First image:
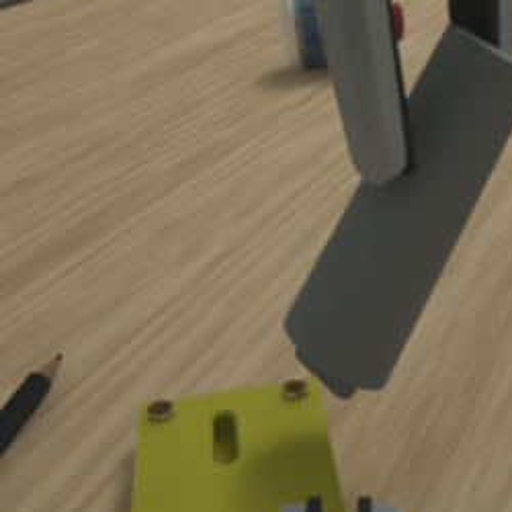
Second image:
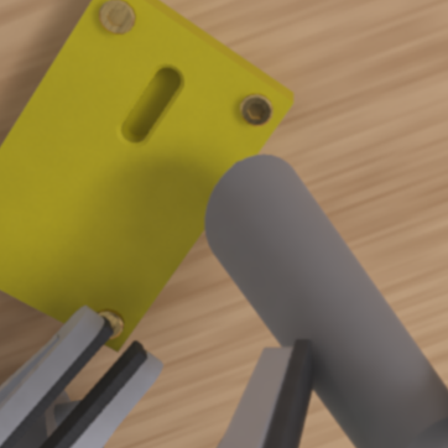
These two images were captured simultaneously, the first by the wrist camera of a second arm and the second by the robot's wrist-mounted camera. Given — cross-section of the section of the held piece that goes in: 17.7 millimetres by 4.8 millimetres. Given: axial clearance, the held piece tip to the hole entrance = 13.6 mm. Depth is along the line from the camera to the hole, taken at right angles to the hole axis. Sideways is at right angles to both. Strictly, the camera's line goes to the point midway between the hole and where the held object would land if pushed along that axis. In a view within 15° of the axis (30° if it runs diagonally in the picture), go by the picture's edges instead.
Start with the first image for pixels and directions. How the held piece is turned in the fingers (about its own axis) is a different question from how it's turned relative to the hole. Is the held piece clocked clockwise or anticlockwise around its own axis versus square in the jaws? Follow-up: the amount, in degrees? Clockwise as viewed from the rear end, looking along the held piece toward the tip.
7.1° clockwise
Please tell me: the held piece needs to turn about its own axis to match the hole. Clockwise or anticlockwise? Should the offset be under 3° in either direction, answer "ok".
clockwise
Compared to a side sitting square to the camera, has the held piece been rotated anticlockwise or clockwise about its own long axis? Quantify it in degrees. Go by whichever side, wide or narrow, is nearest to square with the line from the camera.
31.0° clockwise
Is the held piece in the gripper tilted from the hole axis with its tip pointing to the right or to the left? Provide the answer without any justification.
left
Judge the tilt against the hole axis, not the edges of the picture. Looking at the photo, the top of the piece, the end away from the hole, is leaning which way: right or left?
right
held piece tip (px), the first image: (321, 375)
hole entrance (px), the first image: (223, 436)
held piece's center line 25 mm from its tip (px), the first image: (372, 278)
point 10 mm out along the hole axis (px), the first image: (215, 401)
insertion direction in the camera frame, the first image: [0.05, 0.78, 0.62]
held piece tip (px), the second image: (241, 195)
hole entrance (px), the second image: (150, 106)
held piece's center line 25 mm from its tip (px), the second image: (295, 270)
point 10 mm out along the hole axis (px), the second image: (142, 118)
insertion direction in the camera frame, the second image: [-0.14, -0.37, 0.92]
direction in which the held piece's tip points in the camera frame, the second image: [-0.52, -0.57, 0.63]
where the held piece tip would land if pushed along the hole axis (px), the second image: (245, 175)
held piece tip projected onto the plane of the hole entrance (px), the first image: (327, 423)
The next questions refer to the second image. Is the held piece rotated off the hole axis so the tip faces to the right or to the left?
left
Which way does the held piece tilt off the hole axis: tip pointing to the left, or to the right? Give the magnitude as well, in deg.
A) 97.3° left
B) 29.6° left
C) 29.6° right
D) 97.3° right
B
